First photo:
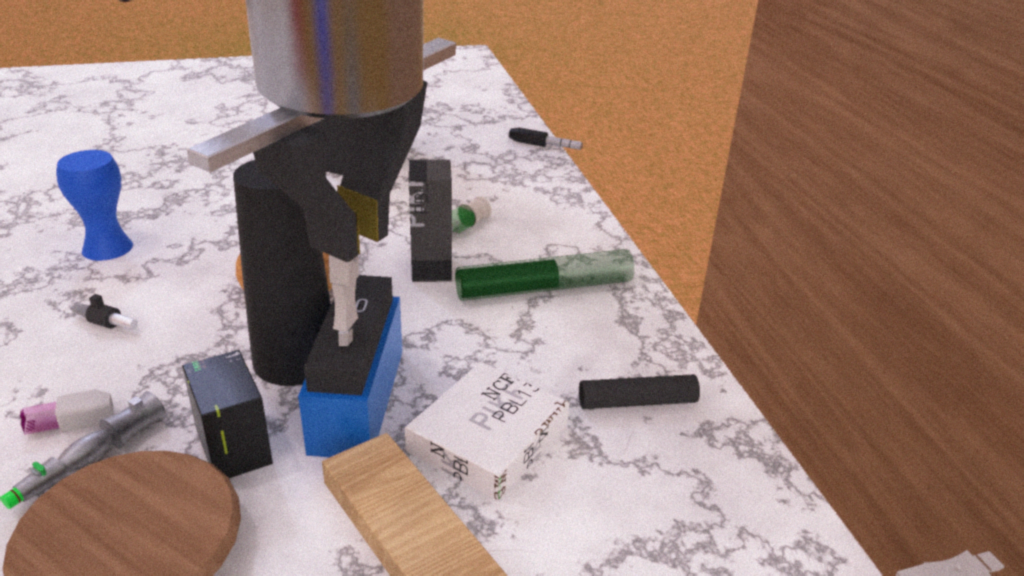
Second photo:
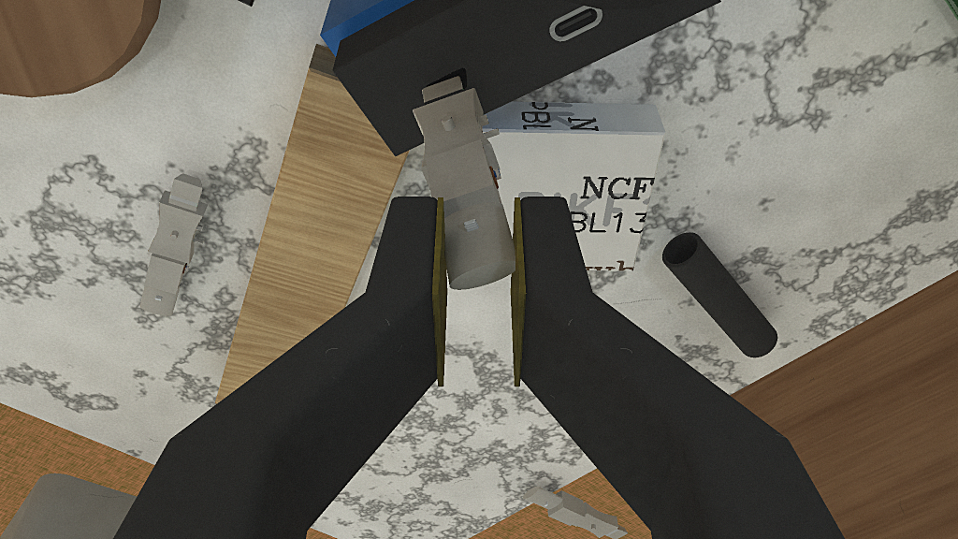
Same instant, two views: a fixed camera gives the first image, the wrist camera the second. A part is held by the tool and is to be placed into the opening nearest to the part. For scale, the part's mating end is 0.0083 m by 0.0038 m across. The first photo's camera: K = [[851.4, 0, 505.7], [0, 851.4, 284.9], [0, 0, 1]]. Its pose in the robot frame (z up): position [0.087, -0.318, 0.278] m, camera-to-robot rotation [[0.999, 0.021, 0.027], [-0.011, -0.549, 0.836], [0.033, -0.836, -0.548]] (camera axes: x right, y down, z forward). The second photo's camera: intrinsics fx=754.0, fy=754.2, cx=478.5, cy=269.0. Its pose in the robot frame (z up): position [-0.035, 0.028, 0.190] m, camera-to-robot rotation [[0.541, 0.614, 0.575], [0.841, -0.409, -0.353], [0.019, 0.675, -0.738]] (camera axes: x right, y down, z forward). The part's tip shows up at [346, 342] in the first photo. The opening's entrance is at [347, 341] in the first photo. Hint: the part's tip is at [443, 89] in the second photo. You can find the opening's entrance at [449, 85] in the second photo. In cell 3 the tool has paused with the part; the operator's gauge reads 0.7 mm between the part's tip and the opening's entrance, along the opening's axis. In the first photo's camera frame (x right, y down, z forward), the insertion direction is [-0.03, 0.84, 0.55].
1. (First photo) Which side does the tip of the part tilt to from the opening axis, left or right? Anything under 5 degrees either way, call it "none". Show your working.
Tip at [346, 342]
30 mm back along its center line: [344, 280]
If it were straight, that would be at [341, 285]
The difference has a component of 3.4 px right
At about 2.41 px/mm, that's 3.4 / 2.41 = 1.4 mm
Its tail end leans asin(1.4 / 30) = 3° that way, so its tip points left
Answer: none
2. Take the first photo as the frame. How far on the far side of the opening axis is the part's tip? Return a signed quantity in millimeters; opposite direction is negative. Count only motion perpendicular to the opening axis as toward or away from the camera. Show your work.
The first photo: tip at [346, 342], opening at [347, 341]
The second photo: tip at [443, 89], opening at [449, 85]
Let g be the gap along the axis, d the offset away from the first photo's camera, and s the offset to the right in the first photo
s ≈ -0.4 mm
In the first photo it looks -0.3 mm out along the axis: 0.8 g + 0.6 d = -0.3
In the second photo it looks 1.0 mm out along the axis: 0.48 g - 0.64 d + 0.6 s = 1.0
Solving: g = 0.7 mm, d = -1.4 mm
Answer: -1.4
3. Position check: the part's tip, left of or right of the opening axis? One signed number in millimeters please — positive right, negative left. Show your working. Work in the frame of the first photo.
Tip at [346, 342], opening at [347, 341]
Gap along the axis ≈ 0.7 mm
Pushed straight in, it lands at [346, 343]
Its miss has a component of 1.0 px left
Scale that way ≈ 2.31 px/mm
Offset = 1.0 / 2.31 = 0.4 mm
Answer: -0.4
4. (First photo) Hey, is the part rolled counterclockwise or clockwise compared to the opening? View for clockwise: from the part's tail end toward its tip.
Clockwise
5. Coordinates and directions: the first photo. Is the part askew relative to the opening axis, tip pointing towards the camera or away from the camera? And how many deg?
7 degrees towards
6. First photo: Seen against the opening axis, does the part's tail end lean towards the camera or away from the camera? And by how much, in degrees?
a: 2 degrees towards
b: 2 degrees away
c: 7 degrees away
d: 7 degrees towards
c
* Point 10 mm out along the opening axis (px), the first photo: [345, 323]
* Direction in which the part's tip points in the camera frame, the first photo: [-0.05, 0.90, 0.44]
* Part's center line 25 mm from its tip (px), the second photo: [457, 152]
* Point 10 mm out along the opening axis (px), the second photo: [449, 110]
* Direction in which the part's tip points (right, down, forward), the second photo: [-0.14, -0.63, 0.76]
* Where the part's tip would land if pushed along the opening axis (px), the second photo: [443, 88]
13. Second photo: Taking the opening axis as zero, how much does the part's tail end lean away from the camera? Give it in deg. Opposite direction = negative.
-3
